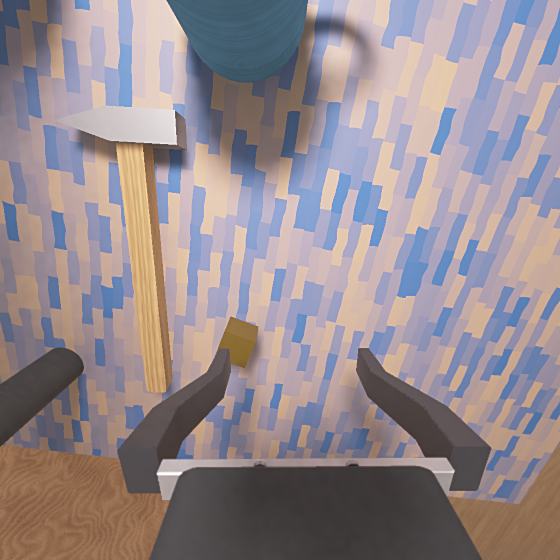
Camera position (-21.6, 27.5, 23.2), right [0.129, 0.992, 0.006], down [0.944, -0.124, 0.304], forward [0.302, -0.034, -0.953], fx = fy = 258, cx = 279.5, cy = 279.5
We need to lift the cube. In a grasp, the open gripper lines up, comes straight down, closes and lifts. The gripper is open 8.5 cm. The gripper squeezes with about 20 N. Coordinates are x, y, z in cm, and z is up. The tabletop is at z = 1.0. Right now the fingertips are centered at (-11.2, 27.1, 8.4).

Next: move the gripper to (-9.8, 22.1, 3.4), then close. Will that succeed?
Yes.

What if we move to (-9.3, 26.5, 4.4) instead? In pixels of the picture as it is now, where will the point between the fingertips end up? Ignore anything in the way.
(285, 351)

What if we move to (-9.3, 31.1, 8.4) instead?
(354, 376)

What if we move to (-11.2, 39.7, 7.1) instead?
(470, 328)

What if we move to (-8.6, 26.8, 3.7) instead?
(290, 353)

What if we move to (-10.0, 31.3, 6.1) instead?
(348, 349)

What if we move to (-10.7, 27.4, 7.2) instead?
(296, 355)

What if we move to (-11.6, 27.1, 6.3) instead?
(291, 338)

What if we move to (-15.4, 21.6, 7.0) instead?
(205, 304)
